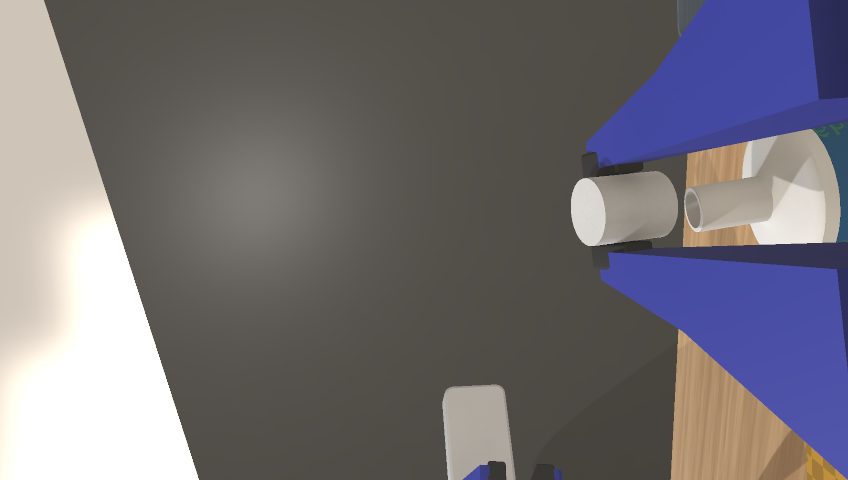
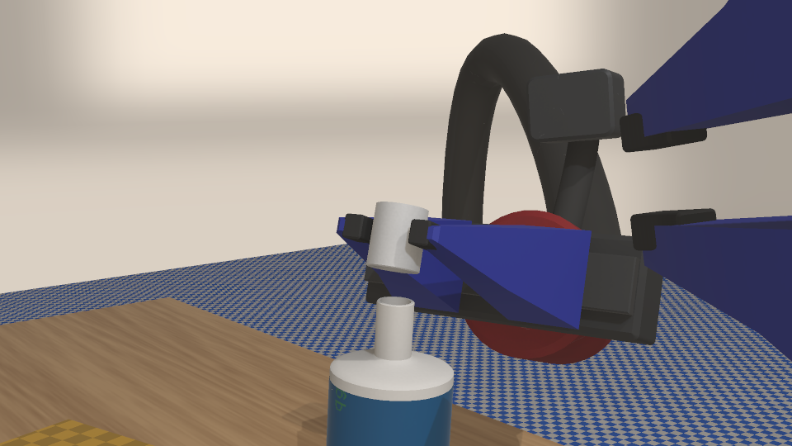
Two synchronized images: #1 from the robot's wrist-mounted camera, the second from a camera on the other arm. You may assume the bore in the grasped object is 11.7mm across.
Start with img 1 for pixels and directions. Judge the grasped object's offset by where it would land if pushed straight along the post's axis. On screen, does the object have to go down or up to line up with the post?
Down
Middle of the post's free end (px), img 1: [692, 209]
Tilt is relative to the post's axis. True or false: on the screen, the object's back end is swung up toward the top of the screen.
True
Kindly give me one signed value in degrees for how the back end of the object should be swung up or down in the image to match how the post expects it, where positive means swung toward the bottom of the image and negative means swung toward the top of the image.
+2°
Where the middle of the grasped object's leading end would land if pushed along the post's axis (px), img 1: [694, 198]
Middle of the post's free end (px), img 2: [395, 301]
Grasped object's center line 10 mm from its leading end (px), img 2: [398, 235]
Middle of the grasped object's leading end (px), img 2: [392, 269]
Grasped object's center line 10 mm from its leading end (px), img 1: [620, 208]
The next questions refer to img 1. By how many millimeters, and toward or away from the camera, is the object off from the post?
2.1 mm toward the camera.
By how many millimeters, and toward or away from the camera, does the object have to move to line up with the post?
2.1 mm away from the camera.
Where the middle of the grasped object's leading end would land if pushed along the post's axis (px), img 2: [391, 298]
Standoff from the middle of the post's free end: 8.5 mm
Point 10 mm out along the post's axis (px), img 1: [650, 216]
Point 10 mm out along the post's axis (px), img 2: [397, 267]
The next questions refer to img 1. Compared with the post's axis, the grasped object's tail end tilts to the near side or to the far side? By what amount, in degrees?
18 degrees to the near side
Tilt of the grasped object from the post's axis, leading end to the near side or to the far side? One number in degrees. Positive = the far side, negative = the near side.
18
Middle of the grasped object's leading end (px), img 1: [657, 204]
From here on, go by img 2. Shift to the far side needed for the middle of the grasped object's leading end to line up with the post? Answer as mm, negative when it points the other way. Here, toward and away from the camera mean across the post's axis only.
-3.1
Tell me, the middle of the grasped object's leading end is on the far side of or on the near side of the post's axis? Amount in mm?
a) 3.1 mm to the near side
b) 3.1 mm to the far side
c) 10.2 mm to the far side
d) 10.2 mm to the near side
b
